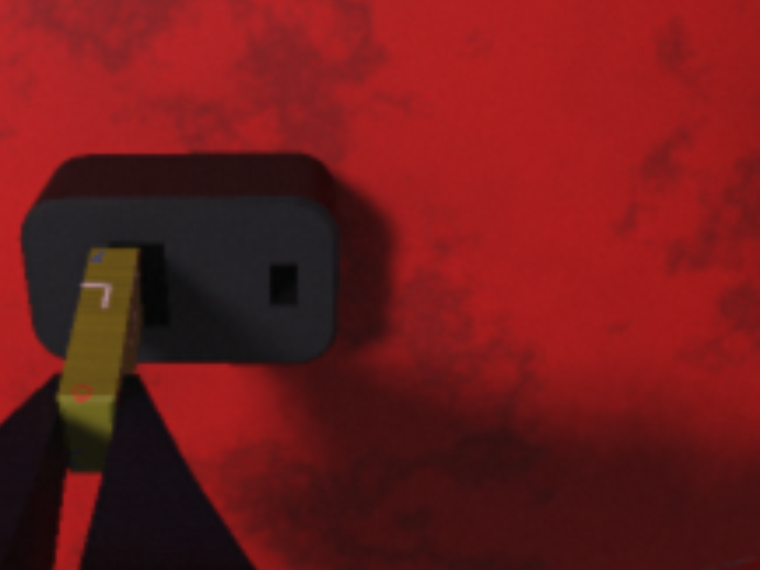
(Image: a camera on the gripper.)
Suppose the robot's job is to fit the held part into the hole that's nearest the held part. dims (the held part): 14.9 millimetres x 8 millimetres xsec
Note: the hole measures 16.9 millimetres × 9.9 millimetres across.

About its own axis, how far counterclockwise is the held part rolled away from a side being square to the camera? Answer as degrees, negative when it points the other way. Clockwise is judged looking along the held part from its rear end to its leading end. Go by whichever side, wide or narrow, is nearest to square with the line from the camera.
12
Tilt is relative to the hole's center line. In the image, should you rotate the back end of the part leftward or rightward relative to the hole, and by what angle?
Leftward, 6°
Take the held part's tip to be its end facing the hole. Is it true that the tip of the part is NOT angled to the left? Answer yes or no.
no
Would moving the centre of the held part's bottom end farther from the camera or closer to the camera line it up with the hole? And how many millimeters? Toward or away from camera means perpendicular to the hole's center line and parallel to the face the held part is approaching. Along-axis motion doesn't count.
0.8 mm farther
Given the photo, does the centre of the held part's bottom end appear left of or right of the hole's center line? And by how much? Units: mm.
4.0 mm left
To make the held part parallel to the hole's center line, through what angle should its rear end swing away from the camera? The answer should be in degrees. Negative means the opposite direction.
-3
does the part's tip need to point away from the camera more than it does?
yes
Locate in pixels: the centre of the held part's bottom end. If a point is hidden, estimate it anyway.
(117,282)
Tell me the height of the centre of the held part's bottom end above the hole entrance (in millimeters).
2.9
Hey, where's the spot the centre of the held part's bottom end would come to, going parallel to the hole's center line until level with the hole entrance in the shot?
(120,274)
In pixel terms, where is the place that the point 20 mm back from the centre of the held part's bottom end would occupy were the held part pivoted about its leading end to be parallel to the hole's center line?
(96,339)
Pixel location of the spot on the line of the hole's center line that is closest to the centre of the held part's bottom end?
(137,293)
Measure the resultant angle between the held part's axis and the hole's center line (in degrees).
7
